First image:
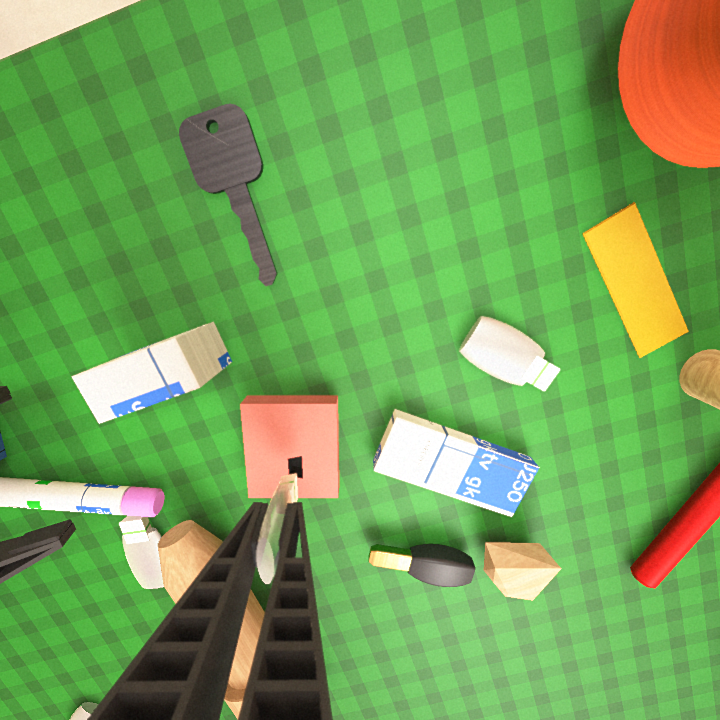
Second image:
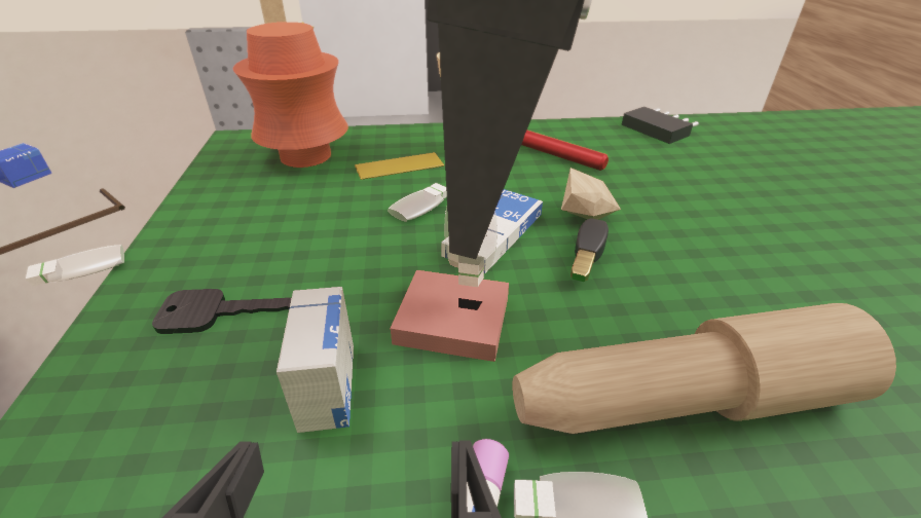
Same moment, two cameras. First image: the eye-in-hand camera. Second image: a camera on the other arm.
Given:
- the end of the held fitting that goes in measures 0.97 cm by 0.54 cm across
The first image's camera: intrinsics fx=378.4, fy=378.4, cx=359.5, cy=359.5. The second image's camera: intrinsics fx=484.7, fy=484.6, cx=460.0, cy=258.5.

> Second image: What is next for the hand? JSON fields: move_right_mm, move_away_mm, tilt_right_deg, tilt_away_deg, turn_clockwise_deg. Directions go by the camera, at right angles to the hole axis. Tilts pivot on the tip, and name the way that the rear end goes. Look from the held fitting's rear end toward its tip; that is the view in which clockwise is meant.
{"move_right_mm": 0.0, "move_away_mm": 0.0, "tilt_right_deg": 0, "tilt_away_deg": 0, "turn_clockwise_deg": 0}
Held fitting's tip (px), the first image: (289, 484)
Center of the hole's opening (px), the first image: (295, 467)
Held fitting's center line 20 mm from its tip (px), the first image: (277, 523)
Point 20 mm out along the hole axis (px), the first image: (285, 499)
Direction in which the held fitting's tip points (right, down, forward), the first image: [0.01, -0.26, 0.97]
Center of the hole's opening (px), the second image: (469, 304)
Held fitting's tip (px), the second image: (469, 281)
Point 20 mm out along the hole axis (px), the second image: (470, 264)
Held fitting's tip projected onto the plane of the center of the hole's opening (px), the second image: (469, 304)
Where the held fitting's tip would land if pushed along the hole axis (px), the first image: (295, 467)
